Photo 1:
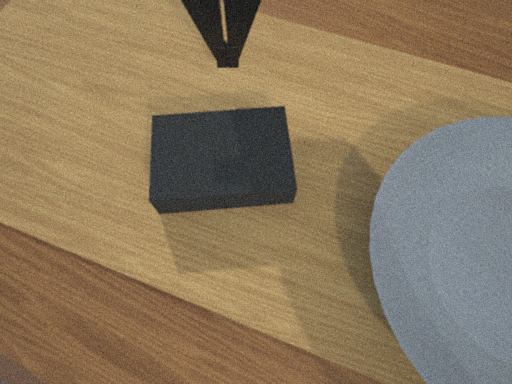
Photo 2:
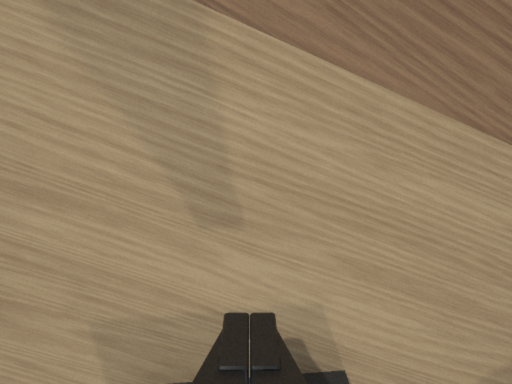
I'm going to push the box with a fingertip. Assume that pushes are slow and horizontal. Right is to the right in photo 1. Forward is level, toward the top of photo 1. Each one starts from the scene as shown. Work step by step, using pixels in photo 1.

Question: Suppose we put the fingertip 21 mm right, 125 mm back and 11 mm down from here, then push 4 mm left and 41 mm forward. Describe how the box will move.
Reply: Center of mass: (222, 159)
Path: (256, 231) to (250, 172)
Looking along the push, its line passes 18 mm right of the center of mass.
Pushing on the right turns it counterclockwise.
Answer: It slides, and turns counterclockwise by about 15° (seen from above).

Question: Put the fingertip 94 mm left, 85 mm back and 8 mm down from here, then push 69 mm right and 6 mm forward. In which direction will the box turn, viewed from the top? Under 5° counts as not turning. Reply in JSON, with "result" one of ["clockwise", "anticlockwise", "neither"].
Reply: Center of mass: (222, 159)
Path: (83, 170) to (187, 162)
The line of the push goes through the center of mass.
That leaves almost no lever to turn it.
Answer: {"result": "neither"}
